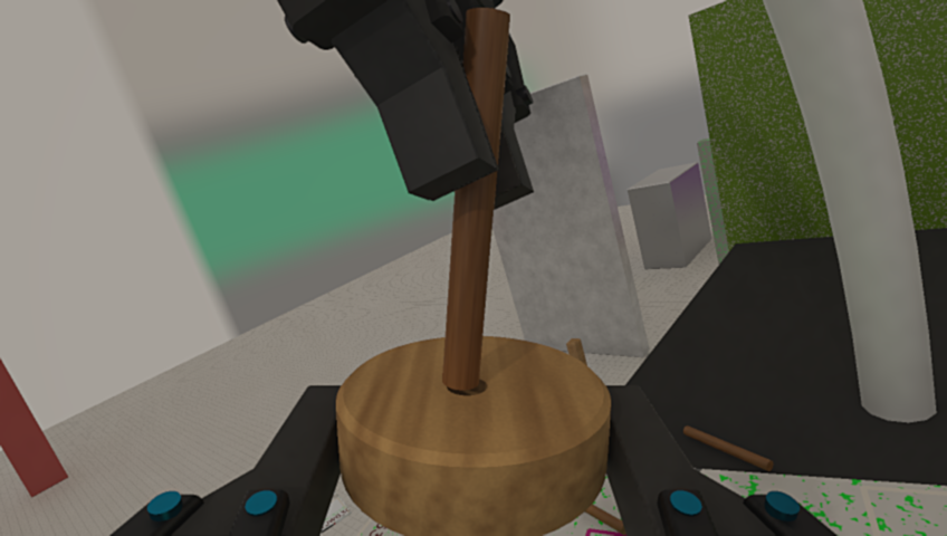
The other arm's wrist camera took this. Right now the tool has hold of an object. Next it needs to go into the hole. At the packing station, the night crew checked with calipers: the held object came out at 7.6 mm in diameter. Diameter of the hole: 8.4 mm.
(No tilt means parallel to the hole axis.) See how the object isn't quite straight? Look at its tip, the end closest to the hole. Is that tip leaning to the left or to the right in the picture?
Left
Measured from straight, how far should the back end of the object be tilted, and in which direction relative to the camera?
2°, away from the camera
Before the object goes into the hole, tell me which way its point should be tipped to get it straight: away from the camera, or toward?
Toward
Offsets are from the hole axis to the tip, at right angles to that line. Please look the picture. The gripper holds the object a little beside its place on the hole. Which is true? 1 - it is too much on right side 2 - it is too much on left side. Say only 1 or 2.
2
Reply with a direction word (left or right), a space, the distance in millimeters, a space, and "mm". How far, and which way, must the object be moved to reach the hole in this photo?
right 1.4 mm
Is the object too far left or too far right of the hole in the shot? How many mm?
Left, 1.4 mm
